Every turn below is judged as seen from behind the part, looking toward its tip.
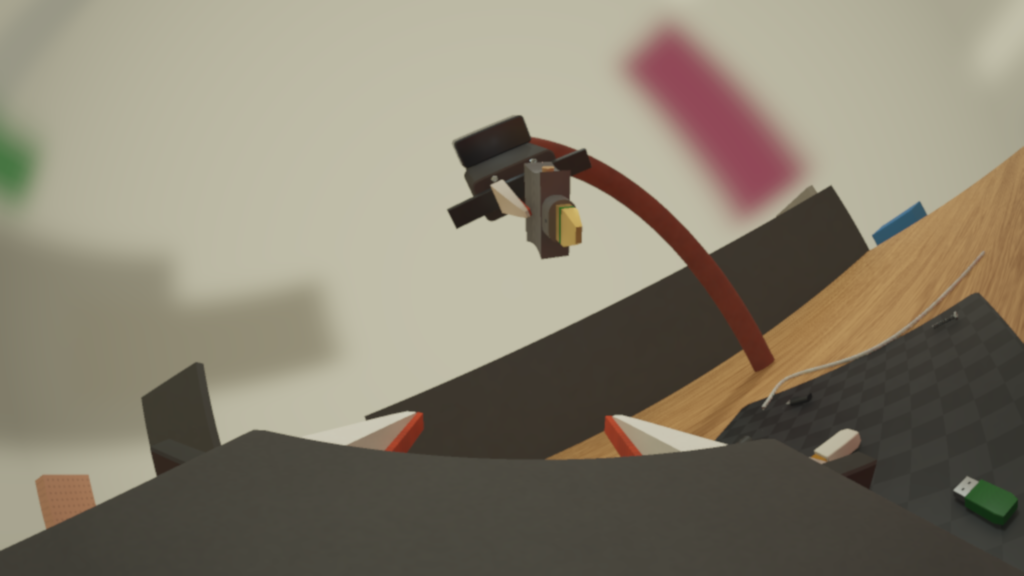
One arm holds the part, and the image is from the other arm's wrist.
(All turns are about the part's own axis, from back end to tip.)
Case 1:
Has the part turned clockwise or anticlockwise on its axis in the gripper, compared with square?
Anticlockwise
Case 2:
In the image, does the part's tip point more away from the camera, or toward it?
Toward
